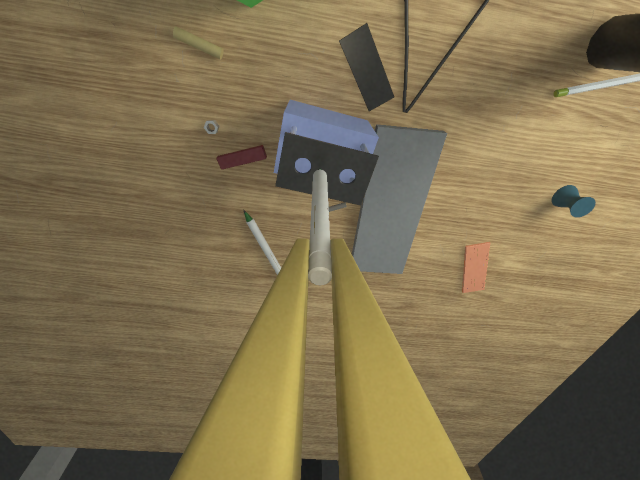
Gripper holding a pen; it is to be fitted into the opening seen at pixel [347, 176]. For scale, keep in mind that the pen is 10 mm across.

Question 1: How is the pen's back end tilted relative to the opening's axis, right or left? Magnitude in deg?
1° left
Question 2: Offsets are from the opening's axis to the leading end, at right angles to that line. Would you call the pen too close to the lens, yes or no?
Yes
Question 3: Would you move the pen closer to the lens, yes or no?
No
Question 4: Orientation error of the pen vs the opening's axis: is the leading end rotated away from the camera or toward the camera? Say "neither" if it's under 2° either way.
neither
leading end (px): (319, 168)
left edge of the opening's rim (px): (339, 178)
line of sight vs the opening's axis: 22°
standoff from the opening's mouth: 3.7 mm
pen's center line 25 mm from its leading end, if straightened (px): (320, 181)
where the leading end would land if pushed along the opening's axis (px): (319, 167)
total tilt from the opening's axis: 1°
